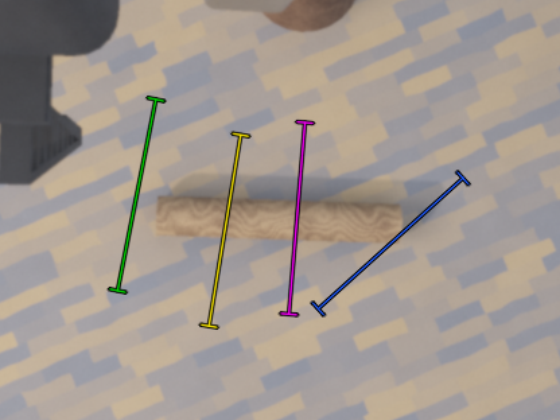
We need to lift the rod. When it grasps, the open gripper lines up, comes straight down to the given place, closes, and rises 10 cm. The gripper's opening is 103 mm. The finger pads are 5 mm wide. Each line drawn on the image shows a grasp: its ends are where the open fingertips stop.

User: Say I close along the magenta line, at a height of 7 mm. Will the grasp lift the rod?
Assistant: Yes
